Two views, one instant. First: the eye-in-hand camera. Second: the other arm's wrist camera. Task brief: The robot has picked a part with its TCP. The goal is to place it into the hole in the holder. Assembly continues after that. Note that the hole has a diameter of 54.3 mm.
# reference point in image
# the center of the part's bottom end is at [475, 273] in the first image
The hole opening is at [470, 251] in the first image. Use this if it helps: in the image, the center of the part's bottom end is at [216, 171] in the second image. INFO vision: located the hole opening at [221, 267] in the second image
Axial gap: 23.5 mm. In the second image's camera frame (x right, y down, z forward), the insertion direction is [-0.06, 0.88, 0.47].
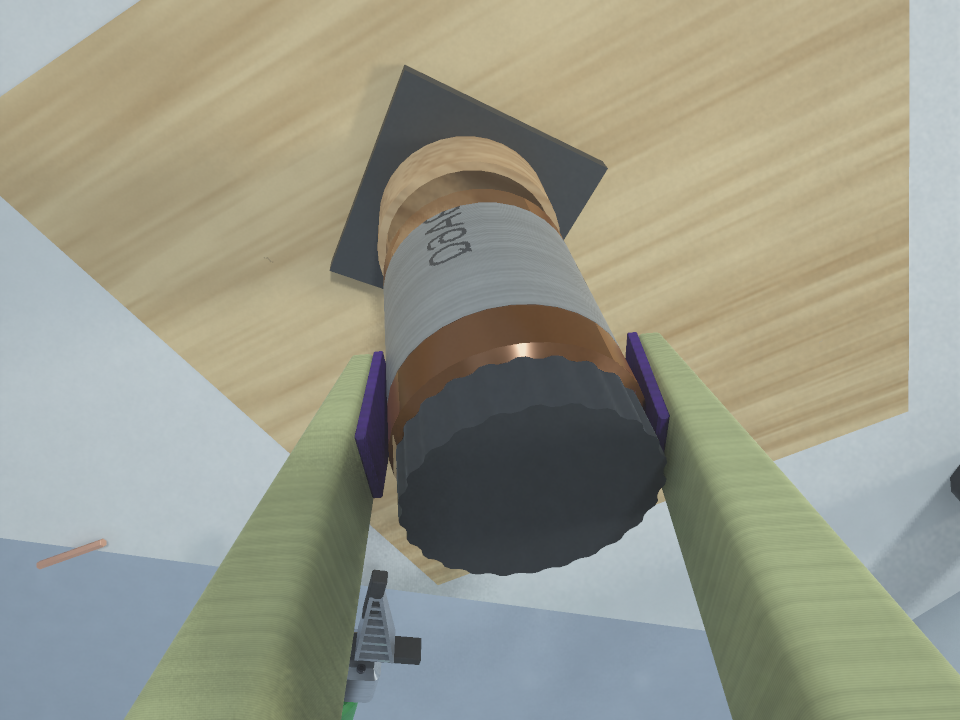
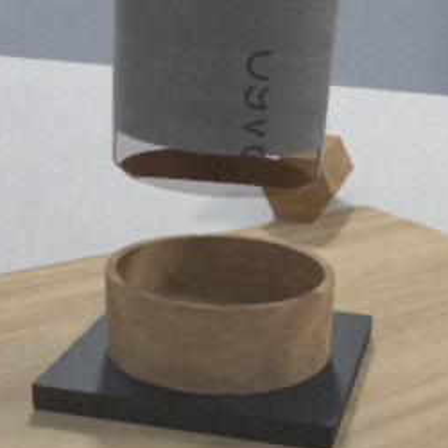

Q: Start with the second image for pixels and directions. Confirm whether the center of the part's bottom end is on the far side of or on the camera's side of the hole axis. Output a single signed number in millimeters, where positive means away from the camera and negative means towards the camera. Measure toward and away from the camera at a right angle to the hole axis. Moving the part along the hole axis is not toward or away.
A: +5.8

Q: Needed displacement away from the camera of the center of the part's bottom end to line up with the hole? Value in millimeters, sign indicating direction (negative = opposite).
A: -5.8

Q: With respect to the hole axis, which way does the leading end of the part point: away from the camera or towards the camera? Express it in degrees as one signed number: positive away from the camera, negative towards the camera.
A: 0

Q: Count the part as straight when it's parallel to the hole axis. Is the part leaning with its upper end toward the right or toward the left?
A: Its upper end is leaning toward the right.

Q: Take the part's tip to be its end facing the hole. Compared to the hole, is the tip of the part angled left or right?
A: Left.
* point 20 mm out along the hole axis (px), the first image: [476, 284]
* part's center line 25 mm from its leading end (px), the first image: [488, 324]
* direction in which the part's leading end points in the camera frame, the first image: [-0.14, -0.64, 0.76]
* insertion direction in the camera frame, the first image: [-0.11, -0.63, 0.77]
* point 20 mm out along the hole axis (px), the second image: [223, 191]
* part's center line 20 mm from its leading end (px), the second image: [221, 89]
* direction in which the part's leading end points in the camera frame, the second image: [-0.10, 0.88, 0.46]
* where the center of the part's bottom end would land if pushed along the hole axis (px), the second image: [214, 260]
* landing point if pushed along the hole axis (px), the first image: [468, 235]

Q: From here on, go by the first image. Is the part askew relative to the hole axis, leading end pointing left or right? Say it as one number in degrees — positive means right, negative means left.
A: -2

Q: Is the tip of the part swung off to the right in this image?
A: No.
